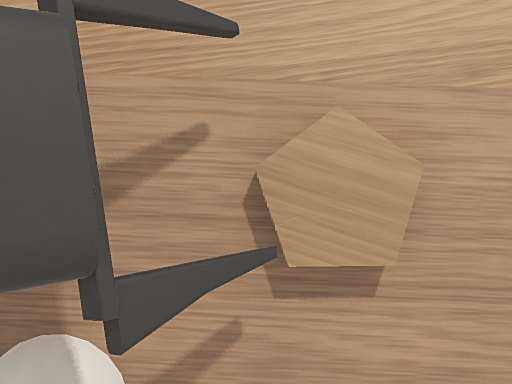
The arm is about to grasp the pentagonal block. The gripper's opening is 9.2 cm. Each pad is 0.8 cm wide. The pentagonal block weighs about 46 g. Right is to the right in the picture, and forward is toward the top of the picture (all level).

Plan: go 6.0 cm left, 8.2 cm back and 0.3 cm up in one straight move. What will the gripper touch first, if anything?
Nothing
